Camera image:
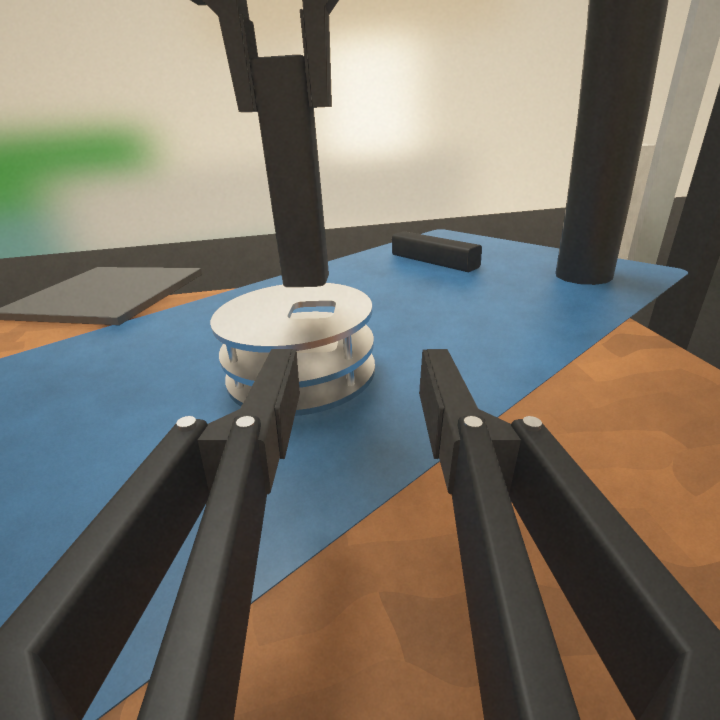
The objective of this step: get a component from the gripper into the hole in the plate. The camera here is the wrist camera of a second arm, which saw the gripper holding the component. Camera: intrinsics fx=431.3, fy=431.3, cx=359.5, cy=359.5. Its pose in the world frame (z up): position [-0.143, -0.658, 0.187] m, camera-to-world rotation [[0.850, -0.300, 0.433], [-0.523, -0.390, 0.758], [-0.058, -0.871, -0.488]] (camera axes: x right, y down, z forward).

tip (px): (306, 280)
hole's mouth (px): (312, 309)
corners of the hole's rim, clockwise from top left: (294, 301), (337, 300), (332, 317), (285, 319)
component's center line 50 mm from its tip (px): (296, 191)
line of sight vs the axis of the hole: 68 degrees
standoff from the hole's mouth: 0.0188 m
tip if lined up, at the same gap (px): (308, 280)
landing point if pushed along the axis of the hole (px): (310, 309)
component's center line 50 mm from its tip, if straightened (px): (295, 191)
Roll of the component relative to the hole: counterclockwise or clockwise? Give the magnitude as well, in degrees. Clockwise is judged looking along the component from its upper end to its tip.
0 degrees
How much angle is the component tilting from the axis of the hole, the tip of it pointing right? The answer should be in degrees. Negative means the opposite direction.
0
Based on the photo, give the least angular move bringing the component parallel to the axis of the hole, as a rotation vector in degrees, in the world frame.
[0, 0, 0]
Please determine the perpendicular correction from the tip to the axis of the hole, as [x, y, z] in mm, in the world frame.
[1.2, -0.4, 0.0]
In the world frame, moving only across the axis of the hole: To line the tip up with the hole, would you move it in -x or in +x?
+x
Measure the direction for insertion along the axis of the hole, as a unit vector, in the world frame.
[0.00, 0.00, -1.00]
